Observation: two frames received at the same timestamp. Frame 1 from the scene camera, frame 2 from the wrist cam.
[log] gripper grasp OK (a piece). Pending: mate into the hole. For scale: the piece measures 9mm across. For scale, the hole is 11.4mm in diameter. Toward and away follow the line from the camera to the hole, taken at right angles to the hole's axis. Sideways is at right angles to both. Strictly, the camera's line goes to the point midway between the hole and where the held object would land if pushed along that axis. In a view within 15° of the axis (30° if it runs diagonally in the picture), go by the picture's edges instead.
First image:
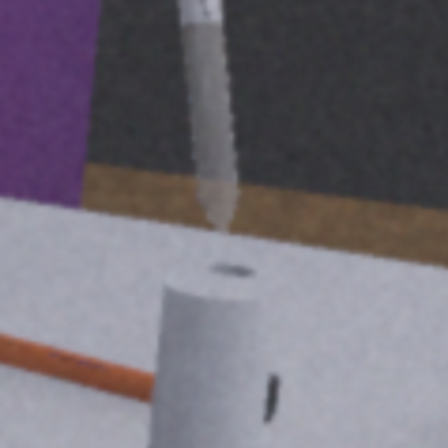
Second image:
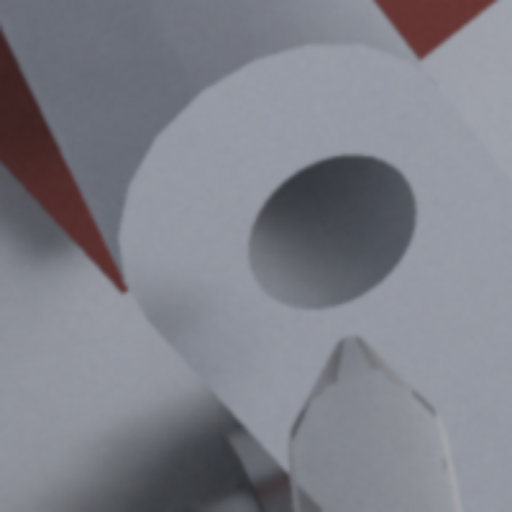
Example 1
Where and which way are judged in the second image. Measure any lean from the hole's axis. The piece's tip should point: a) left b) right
a
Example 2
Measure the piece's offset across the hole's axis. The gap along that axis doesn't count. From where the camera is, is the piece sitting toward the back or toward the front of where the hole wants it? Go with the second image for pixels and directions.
back
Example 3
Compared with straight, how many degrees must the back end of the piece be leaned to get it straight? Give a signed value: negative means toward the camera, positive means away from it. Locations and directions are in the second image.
+8.5°
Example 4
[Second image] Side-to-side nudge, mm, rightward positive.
2.8 mm
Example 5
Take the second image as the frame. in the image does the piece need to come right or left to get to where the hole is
right
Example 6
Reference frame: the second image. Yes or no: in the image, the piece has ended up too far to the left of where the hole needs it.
Yes
